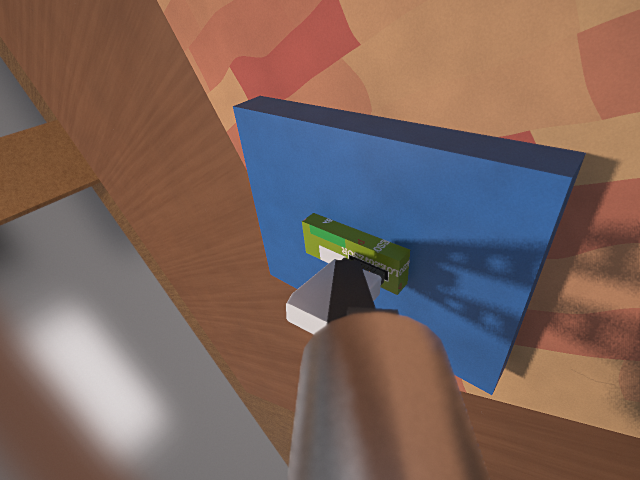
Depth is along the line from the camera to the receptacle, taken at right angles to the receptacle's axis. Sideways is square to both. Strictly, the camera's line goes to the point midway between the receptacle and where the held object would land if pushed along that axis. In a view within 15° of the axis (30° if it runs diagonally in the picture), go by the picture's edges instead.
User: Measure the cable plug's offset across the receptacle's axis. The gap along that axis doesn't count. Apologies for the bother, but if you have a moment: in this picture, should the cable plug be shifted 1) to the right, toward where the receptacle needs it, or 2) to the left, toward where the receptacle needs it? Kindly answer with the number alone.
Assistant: 1
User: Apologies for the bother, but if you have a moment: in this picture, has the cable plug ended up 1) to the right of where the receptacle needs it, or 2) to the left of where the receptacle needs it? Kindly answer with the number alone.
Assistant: 2
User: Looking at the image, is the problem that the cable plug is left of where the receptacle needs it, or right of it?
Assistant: It's left of it.
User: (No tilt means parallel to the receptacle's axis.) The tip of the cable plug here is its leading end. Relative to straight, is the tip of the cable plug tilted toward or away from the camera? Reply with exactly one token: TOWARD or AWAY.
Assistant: AWAY
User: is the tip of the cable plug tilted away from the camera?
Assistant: yes
